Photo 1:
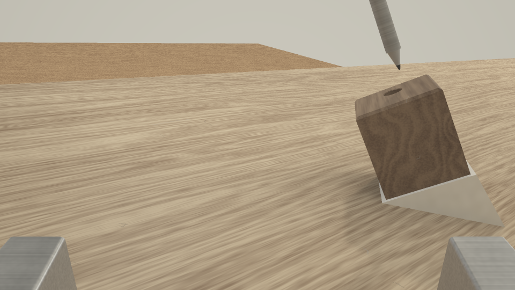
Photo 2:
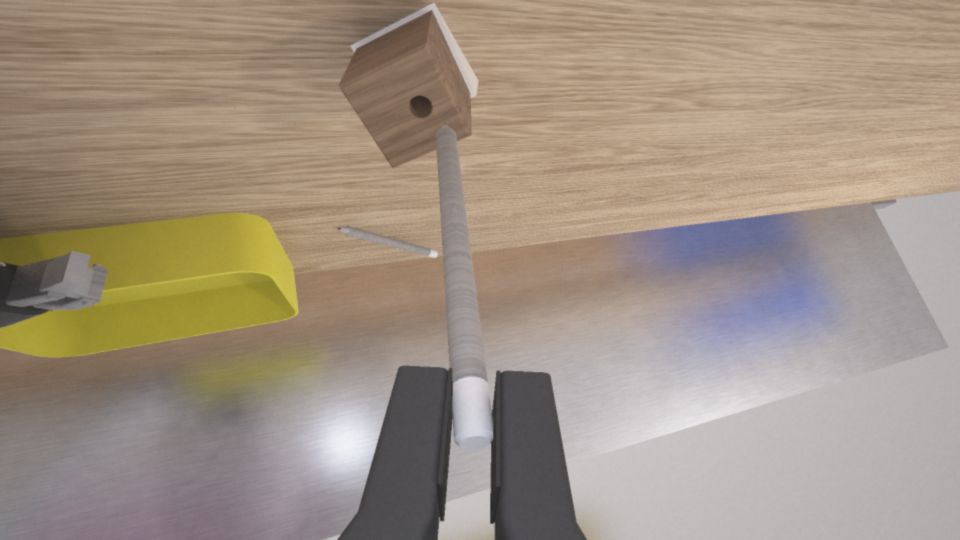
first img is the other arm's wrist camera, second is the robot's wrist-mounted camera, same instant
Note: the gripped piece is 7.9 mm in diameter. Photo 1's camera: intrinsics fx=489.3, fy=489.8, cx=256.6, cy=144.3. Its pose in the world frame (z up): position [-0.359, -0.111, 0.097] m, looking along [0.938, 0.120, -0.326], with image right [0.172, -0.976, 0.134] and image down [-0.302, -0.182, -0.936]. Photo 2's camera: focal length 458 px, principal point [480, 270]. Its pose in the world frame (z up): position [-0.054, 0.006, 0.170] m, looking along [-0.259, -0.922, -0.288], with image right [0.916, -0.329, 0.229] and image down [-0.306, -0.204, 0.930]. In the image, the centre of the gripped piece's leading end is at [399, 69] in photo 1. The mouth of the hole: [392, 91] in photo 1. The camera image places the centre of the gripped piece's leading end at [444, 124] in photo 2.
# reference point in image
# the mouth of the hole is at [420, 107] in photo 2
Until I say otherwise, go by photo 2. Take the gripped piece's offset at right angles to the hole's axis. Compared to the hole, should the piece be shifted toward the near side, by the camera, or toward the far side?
Toward the near side, 1.7 mm.

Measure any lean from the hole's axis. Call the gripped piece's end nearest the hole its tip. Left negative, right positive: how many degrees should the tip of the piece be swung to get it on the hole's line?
4.0°

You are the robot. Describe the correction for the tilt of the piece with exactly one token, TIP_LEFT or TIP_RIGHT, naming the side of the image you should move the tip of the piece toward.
TIP_RIGHT

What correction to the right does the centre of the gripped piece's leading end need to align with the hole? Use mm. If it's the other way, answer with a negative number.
-10.4
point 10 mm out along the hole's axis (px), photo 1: [386, 73]
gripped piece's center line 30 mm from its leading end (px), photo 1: [381, 13]
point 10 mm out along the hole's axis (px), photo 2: [418, 118]
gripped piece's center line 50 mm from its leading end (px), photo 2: [451, 196]
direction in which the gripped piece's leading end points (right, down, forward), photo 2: [-0.10, -0.69, 0.72]
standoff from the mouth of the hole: 8.2 mm
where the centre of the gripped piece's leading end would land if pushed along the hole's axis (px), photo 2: [445, 115]
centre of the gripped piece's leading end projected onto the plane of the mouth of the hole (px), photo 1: [404, 84]

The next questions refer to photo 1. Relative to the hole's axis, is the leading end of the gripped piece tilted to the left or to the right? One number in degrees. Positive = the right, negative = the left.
-1.6

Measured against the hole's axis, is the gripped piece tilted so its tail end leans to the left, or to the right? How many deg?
right, 1.6 degrees

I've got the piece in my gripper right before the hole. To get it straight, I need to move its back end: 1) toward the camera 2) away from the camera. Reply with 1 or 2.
1

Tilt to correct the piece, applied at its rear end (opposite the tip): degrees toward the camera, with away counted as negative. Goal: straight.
3.8°
